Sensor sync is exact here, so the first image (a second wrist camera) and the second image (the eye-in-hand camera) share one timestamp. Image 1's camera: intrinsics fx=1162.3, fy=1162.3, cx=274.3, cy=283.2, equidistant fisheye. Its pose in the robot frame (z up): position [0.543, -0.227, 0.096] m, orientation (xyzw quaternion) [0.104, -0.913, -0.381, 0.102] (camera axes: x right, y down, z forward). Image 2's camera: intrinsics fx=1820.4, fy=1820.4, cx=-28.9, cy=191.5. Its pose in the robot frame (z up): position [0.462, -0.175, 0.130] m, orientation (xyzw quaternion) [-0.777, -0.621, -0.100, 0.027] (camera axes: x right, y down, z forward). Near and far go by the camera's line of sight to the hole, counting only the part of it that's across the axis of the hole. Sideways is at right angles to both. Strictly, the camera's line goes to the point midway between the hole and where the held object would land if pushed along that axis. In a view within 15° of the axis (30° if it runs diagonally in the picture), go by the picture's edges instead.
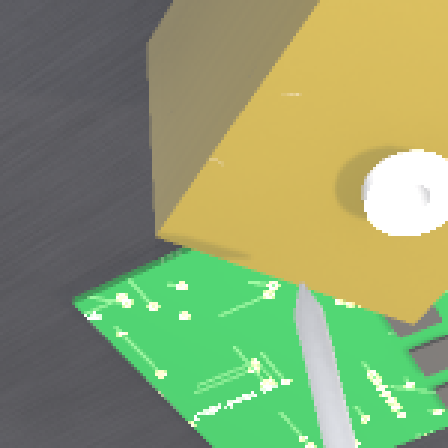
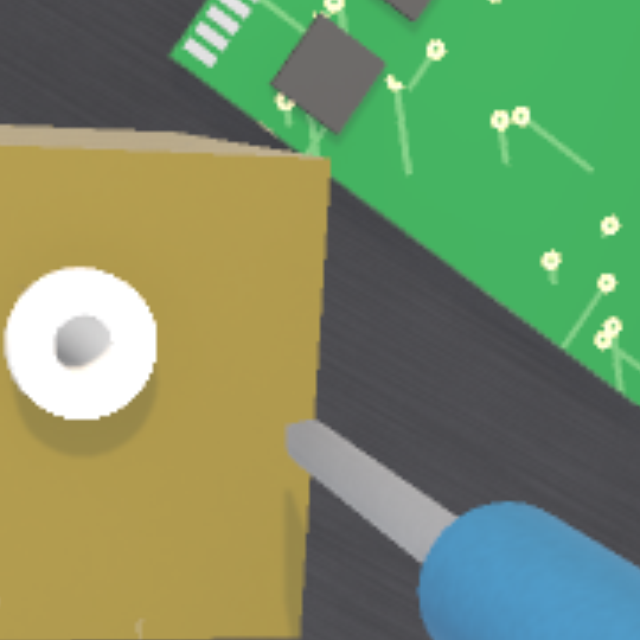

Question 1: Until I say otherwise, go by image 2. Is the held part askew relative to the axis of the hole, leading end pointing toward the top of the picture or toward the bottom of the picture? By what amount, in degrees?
2° up
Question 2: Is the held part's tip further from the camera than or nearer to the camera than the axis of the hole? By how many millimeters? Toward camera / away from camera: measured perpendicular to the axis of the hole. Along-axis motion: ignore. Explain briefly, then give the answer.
Image 2: leading end at [289, 428], hole at [84, 345]
Image 1: leading end at [301, 283], hole at [413, 200]
Let g be the gap along the axis, d the offset away from image 2's camera, and s the offset downward in image 2
s ≈ -2.8 mm
In image 2 it looks 16.8 mm out along the axis: 0.3 g + 0.95 d + 0.03 s = 16.8
In image 1 it looks 6.0 mm out along the axis: 0.69 g + 0.17 d - 0.7 s = 6.0
Solving: g = 1.6 mm, d = 17.3 mm
So: 17.3 mm further
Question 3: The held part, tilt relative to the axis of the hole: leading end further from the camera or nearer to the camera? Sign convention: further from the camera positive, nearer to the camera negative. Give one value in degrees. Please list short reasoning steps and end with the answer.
Leading end at [289, 428]
30 mm back along its center line: [427, 531]
If it were straight, that would be at [463, 529]
The difference has a component of 29.6 px nearer to the camera
At about 14.78 px/mm, that's 29.6 / 14.78 = 2.0 mm
Its rear end leans asin(2.0 / 30) = 4° that way, so its leading end points further from the camera
So: 4
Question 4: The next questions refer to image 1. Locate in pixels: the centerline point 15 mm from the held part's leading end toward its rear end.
[322, 370]
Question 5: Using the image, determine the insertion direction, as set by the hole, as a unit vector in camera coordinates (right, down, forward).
[-0.11, -0.72, 0.69]
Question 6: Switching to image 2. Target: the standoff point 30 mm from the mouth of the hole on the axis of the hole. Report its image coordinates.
[207, 427]
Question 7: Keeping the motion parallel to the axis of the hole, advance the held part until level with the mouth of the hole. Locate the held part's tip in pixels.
[281, 423]
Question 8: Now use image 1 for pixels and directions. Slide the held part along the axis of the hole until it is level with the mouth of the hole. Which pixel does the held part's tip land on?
[299, 274]
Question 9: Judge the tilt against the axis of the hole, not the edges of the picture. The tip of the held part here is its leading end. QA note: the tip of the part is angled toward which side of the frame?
Left
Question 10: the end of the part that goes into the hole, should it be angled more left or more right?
right
